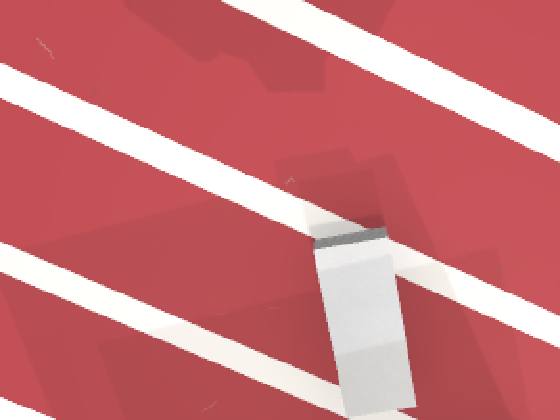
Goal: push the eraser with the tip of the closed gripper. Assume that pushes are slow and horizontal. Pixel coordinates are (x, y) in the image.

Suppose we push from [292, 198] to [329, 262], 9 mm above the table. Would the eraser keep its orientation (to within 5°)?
Yes
